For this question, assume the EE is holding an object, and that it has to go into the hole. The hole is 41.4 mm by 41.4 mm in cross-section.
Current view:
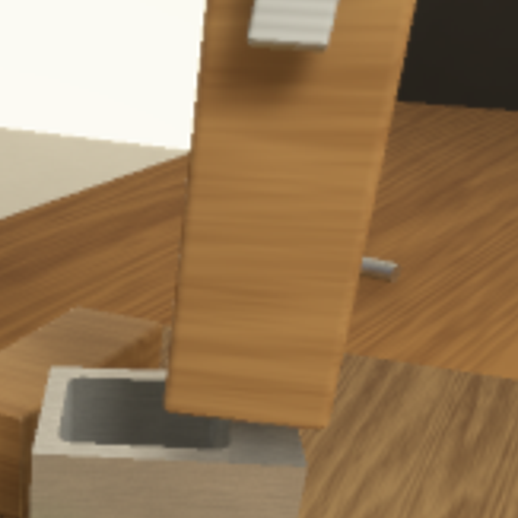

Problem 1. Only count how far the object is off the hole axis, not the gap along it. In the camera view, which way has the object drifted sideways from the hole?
To the right
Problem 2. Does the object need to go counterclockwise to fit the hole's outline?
Yes
